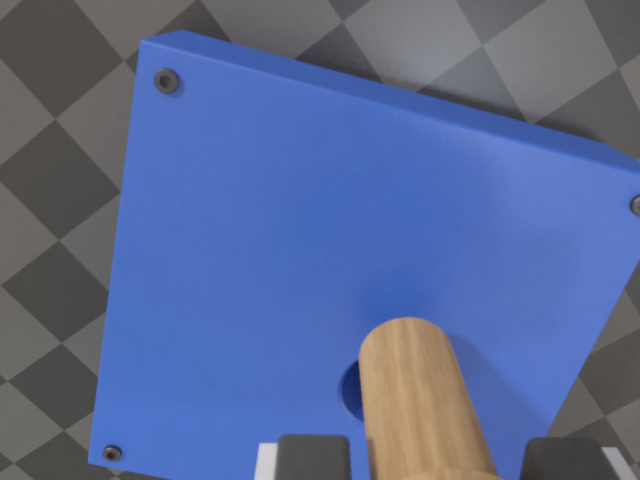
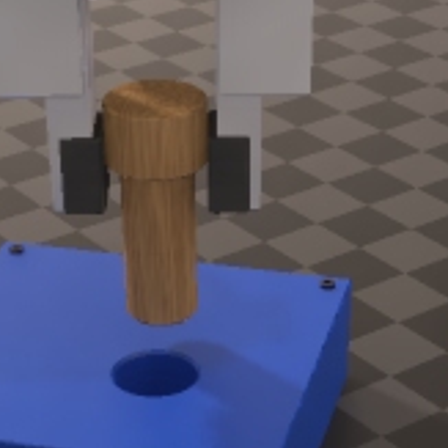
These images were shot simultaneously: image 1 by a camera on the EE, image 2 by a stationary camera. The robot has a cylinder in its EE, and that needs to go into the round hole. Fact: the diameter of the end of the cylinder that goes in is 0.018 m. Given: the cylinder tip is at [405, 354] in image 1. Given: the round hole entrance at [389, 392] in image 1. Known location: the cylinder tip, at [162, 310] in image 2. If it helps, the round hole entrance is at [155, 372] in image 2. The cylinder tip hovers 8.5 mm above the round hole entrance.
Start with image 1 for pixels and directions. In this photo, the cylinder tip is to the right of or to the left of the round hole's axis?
Right

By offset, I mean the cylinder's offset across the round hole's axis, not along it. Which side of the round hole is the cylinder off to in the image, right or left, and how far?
Right, 5 mm

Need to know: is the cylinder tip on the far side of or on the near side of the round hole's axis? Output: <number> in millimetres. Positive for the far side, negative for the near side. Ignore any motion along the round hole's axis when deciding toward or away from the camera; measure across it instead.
-15

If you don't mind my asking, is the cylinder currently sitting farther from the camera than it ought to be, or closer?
closer
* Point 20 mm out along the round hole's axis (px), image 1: [400, 461]
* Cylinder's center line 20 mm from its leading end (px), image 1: [421, 426]
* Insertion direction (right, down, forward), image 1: [0.01, -0.40, 0.92]
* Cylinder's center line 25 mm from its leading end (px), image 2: [159, 220]
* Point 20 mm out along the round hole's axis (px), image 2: [152, 301]
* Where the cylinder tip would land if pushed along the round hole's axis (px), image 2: [163, 340]
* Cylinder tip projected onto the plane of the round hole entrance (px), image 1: [399, 330]

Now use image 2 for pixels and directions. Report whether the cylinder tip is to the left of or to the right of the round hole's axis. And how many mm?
2 mm right

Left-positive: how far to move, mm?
2 mm

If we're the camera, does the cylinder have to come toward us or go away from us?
toward us
